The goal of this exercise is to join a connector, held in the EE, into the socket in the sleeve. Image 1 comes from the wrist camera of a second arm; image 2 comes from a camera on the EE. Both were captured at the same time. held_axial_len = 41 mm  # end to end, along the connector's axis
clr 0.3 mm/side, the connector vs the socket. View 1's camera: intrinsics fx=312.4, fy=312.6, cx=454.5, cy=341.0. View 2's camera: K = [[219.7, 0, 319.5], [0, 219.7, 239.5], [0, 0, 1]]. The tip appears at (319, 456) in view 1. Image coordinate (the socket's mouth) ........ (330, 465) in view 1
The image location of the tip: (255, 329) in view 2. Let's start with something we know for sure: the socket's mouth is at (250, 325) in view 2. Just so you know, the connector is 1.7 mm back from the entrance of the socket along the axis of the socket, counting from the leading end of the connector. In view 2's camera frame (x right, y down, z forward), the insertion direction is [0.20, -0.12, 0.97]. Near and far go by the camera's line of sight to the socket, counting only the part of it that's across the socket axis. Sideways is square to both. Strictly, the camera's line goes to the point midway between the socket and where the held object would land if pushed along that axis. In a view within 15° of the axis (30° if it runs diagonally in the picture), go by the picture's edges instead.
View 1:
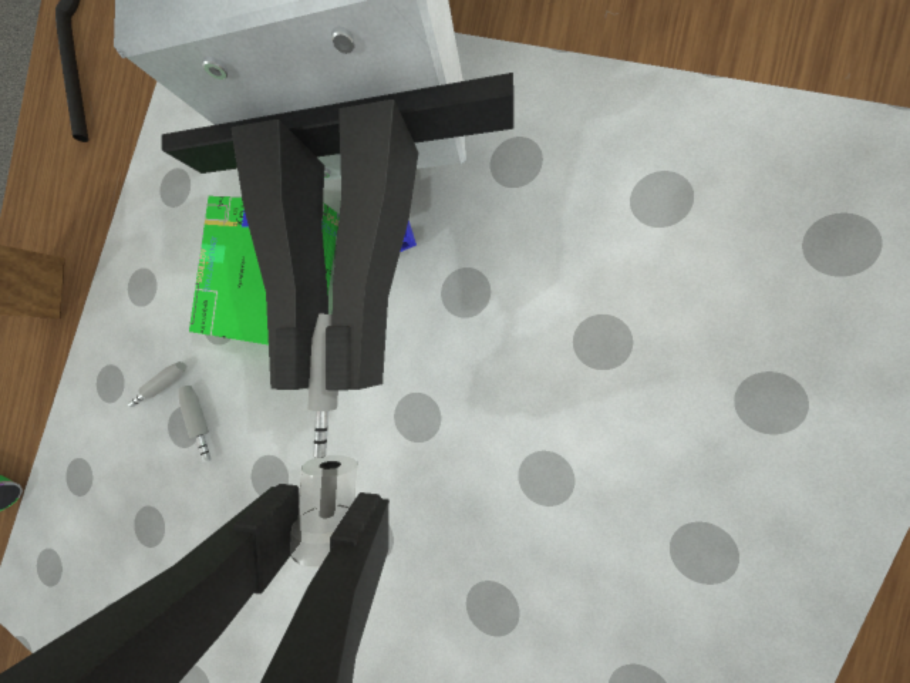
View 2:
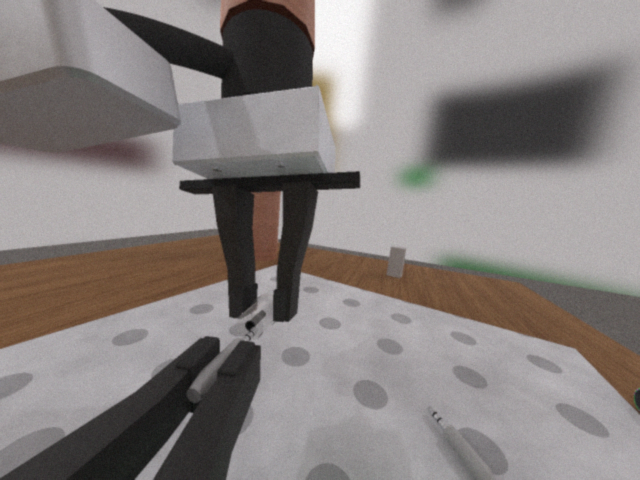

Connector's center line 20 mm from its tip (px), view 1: (324, 387)
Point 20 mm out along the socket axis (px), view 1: (334, 394)
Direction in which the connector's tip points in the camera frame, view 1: [-0.07, 1.00, 0.00]
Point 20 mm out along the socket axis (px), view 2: (226, 349)
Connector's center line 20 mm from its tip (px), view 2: (231, 354)
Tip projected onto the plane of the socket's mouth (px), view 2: (256, 327)
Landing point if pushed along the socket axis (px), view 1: (319, 462)
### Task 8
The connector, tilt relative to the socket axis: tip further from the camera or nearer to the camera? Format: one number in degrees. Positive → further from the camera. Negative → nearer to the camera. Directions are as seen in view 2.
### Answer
0
